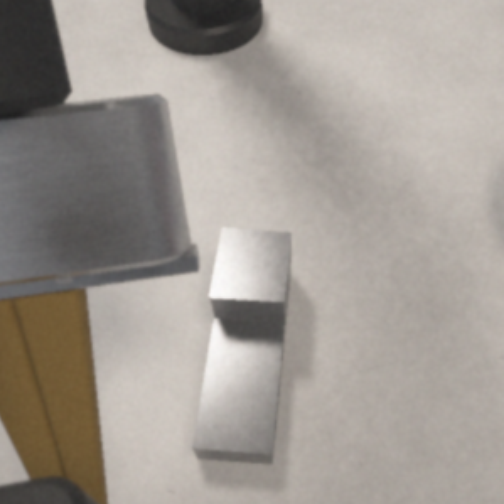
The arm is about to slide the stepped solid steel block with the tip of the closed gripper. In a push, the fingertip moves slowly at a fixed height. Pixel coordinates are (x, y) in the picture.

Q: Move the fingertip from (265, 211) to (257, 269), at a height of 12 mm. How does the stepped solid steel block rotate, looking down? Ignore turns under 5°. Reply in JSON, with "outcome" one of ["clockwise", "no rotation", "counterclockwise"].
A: {"outcome": "no rotation"}
